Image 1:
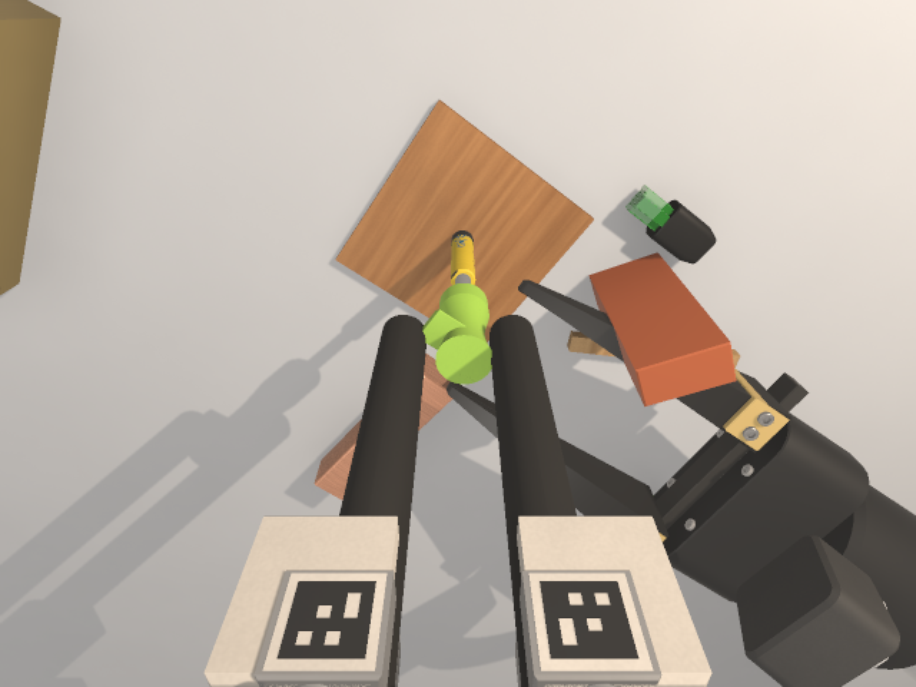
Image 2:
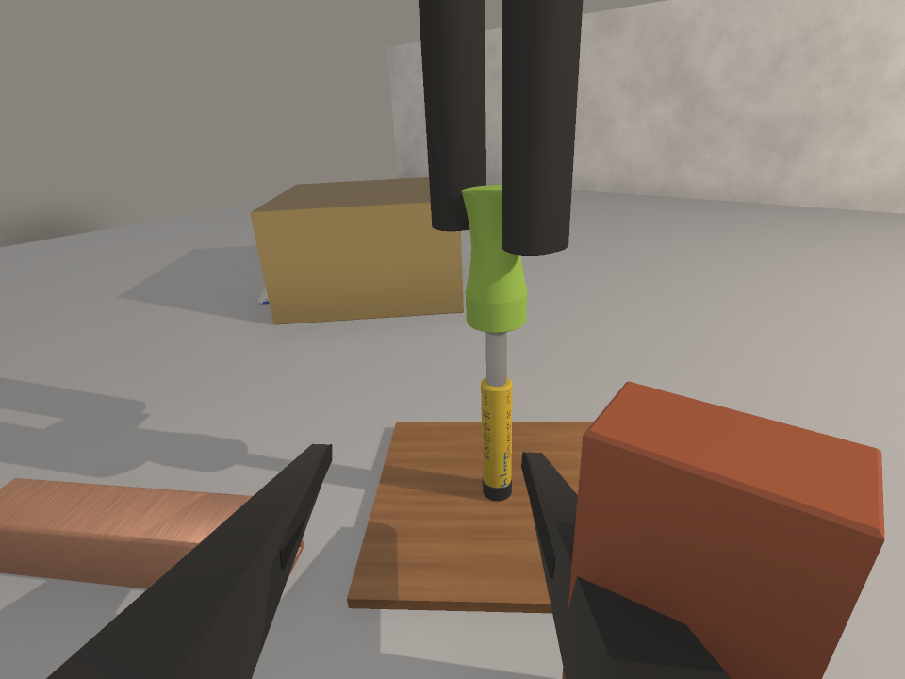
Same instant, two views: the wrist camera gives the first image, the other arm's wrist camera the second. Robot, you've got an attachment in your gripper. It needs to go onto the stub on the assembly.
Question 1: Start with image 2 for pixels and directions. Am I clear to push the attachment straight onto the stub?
Yes. It's lined up and straight, so push it straight on.
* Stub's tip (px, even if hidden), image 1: [463, 300]
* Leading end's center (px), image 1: [463, 304]
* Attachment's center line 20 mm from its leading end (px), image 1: [464, 333]
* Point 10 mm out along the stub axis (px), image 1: [463, 314]
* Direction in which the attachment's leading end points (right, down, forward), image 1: [0.00, -0.52, 0.86]
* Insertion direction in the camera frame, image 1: [0.00, -0.52, 0.86]
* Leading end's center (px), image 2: [496, 320]
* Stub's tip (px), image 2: [496, 331]
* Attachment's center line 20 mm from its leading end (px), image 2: [495, 250]
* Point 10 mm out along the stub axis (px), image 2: [496, 297]
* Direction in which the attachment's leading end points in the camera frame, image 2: [0.04, 0.90, 0.43]
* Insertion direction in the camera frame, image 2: [0.04, 0.90, 0.43]
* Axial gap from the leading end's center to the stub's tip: 3 mm
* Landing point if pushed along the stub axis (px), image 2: [496, 331]
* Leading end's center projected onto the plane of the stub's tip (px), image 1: [463, 300]

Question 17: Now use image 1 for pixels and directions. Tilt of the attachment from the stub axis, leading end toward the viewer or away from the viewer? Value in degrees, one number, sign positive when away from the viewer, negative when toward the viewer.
0
